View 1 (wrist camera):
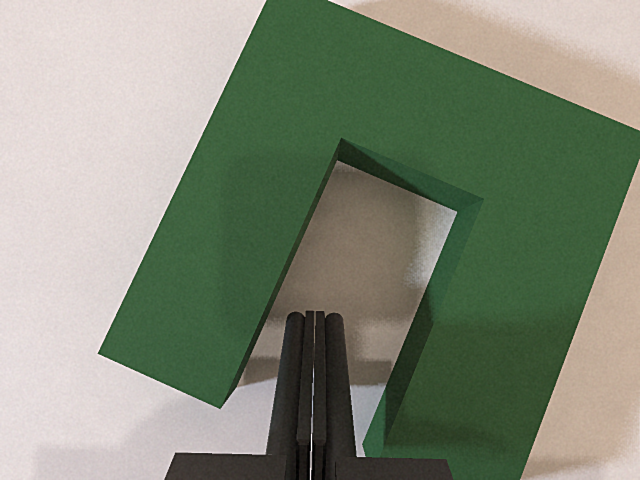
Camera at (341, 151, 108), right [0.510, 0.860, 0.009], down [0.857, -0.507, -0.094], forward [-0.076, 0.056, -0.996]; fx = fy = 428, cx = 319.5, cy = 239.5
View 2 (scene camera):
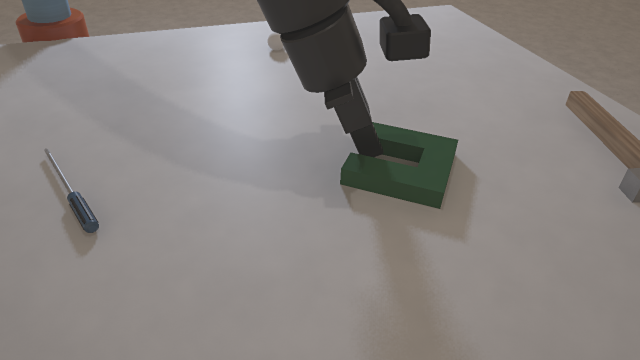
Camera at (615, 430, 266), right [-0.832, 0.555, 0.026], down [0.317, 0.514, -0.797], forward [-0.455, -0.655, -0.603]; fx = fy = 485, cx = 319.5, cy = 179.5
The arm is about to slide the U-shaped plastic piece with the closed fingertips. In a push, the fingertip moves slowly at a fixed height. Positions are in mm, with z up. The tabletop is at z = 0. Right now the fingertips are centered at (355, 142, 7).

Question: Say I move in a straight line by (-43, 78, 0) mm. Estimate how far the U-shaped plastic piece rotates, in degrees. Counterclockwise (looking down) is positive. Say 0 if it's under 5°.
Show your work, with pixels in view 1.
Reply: The push goes from (314, 352) to (495, 39).
In view 1, it goes mostly up.
The center of mass is at (383, 225).
The push's line passes through the center of mass.
Pushing up, through the center of mass, slides it with almost no turn.
Answer: 0

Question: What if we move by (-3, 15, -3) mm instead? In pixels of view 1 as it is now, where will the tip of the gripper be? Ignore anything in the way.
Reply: (361, 304)
